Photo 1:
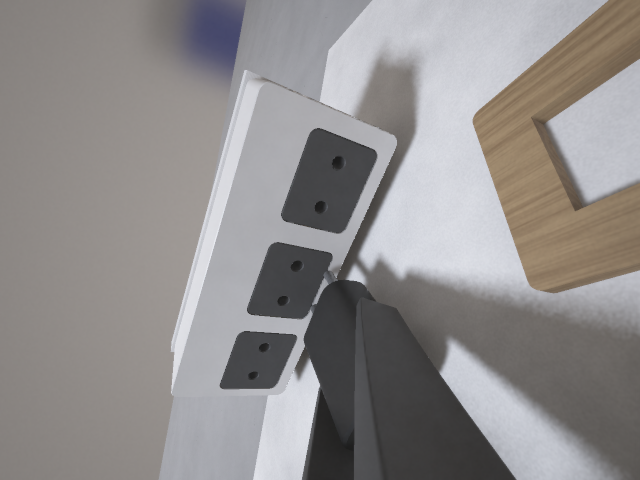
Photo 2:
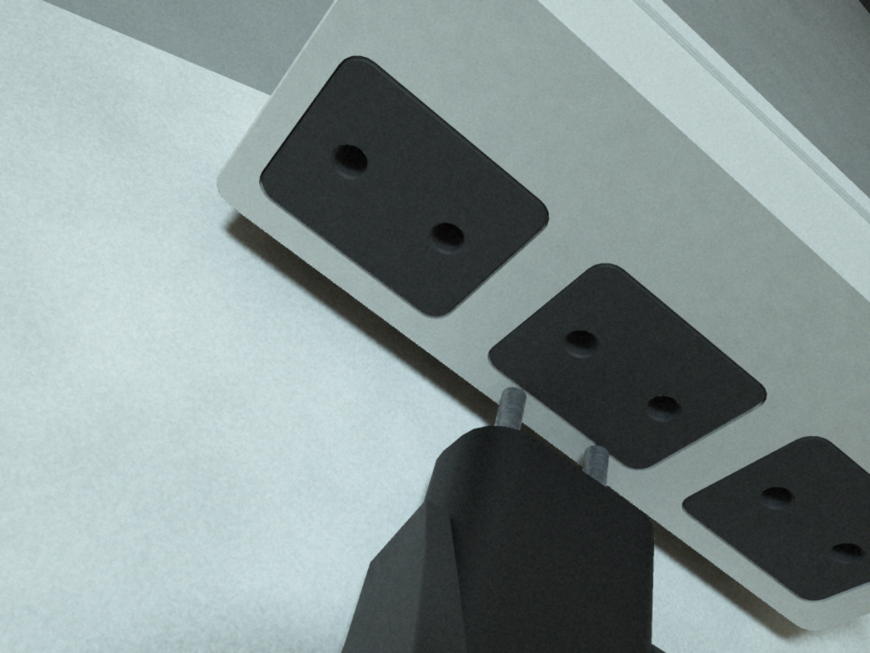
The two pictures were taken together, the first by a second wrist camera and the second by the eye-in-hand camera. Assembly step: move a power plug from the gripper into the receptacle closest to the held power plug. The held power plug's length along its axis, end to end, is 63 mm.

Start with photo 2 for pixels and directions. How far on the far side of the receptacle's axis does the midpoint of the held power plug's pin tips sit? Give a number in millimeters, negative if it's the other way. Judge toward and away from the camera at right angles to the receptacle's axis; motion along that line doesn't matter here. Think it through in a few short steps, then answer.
Photo 2: tip at (556, 423), receptacle at (622, 377)
Photo 1: tip at (321, 290), receptacle at (290, 283)
Let g be the gap along the axis, d the offset away from photo 2's camera, and s the offset to the right in photo 2
s ≈ -10.2 mm
In photo 2 it looks 9.2 mm out along the axis: 0.66 g + 0.75 d + 0.04 s = 9.2
In photo 1 it looks 11.9 mm across the axis (right is positive): 1.0 d - 0.02 s = 11.9
Solving: g = 1.3 mm, d = 11.7 mm
=> 11.7

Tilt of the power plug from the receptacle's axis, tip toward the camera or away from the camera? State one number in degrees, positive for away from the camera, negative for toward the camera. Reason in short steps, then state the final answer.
If it were straight, the power plug would be seen about 45° from end-on
It's seen about 45° from end-on
Its tail end leans 45 - 45 = 0°
=> 0

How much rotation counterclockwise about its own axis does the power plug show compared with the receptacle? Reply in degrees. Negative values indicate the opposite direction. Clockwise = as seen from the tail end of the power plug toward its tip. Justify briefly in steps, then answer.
Across its tip, its midline runs from (505, 387) to (605, 457)
Matched to the receptacle, that would run from (507, 386) to (603, 459)
So it's rolled about 2° counterclockwise
=> 2
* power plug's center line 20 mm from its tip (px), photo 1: (336, 319)
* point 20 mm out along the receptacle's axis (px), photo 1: (302, 312)
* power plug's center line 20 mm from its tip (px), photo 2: (542, 511)
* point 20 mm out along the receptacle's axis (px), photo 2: (616, 465)
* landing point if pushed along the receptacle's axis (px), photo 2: (557, 418)
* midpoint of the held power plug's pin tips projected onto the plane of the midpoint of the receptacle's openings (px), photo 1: (320, 289)
